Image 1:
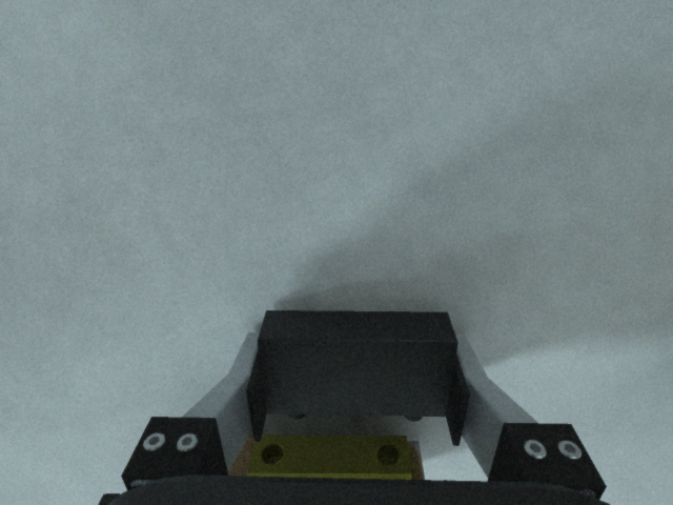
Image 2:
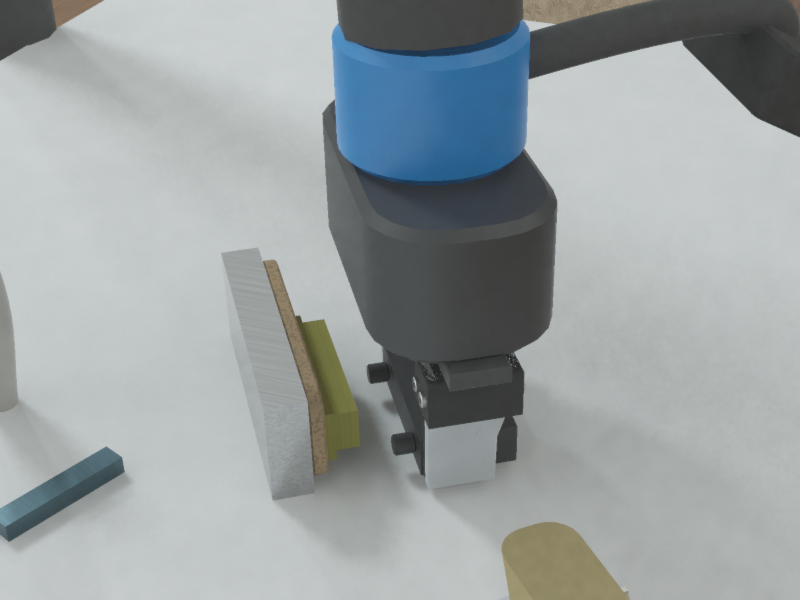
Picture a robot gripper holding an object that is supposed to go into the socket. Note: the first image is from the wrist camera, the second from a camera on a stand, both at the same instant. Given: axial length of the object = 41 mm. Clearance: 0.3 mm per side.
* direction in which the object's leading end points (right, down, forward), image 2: [-0.98, 0.14, -0.17]
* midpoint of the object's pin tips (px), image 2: (380, 408)
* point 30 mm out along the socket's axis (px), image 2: (423, 366)

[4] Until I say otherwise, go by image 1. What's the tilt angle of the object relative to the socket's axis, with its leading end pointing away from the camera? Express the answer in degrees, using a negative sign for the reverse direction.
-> 0
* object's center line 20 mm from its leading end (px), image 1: (355, 372)
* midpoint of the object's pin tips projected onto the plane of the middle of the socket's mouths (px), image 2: (348, 414)
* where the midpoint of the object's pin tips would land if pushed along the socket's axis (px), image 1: (355, 434)
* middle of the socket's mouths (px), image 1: (329, 453)
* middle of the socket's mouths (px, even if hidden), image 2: (341, 379)

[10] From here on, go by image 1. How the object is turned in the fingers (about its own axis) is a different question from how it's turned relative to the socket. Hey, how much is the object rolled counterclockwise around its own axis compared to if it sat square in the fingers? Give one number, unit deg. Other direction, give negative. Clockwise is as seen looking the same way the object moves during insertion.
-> 0

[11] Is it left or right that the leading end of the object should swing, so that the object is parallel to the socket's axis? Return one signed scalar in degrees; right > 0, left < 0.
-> 1
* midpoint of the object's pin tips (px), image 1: (355, 413)
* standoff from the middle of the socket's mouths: 11 mm
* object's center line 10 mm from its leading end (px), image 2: (407, 404)
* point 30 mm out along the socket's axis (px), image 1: (325, 394)

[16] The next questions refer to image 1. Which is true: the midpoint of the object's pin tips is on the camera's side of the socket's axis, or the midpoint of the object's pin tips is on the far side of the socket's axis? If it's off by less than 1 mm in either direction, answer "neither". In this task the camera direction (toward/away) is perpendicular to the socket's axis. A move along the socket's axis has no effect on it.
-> far side

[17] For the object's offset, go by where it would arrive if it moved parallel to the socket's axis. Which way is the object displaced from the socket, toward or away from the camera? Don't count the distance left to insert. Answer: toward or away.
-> away

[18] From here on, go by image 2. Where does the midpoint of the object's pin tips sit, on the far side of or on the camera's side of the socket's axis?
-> camera's side

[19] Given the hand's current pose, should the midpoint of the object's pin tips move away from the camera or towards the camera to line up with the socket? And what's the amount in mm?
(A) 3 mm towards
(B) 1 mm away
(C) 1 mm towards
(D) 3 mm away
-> D
